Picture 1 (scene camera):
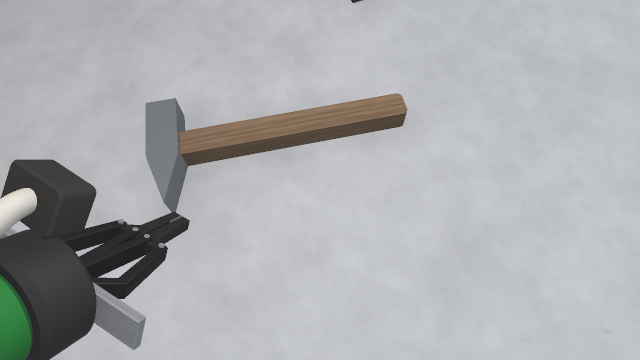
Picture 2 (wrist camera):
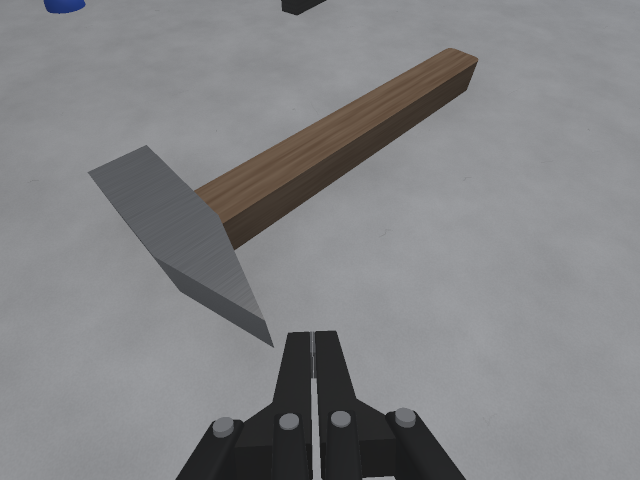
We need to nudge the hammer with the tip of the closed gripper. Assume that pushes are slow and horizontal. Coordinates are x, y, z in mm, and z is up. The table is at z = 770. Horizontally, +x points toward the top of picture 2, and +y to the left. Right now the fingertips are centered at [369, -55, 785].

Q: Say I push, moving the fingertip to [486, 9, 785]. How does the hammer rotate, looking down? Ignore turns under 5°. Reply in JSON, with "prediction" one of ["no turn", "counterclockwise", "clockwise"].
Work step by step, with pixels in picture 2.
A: The push goes from [312, 343] to [207, 146].
In picture 2, it goes mostly up.
The center of mass is at [204, 215].
The push's line passes right of the center of mass.
Pushing up, right of the center of mass, turns it counterclockwise.
Answer: {"prediction": "counterclockwise"}
